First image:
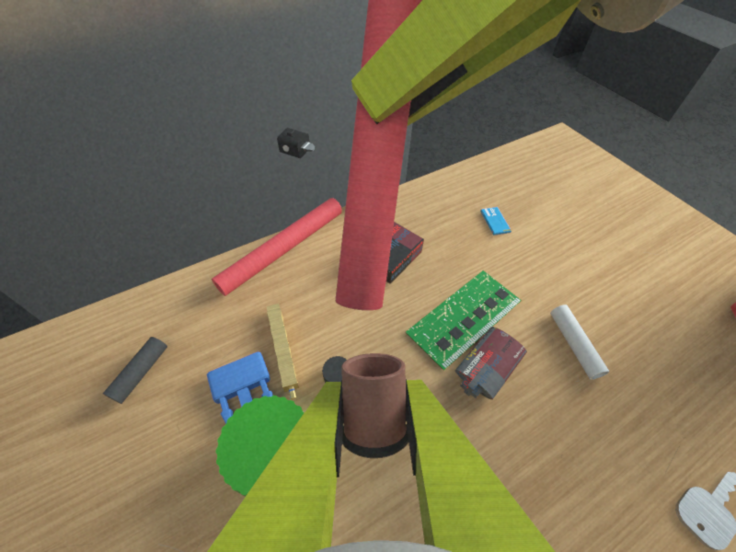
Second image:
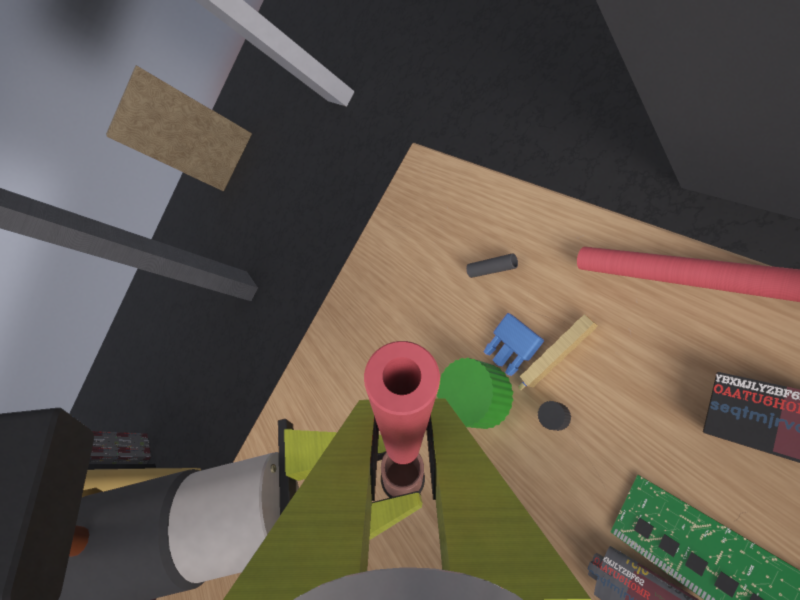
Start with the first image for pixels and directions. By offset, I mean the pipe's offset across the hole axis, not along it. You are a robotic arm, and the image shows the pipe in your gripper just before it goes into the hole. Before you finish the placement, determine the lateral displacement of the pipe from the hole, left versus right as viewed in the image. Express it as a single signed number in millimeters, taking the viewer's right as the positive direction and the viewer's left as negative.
-4.8 mm

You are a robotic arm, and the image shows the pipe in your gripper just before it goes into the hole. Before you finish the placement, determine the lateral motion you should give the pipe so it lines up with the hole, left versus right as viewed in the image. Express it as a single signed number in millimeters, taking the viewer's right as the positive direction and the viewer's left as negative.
+4.8 mm

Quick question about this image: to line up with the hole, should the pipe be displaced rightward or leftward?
It should be displaced rightward.

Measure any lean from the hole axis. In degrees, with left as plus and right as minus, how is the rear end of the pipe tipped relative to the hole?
-9°

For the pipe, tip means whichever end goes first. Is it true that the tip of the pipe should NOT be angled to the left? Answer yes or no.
yes

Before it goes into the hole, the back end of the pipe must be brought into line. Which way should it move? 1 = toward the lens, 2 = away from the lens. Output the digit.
2

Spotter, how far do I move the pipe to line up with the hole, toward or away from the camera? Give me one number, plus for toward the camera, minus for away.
+1.5 mm

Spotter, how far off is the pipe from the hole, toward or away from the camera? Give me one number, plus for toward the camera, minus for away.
-1.5 mm
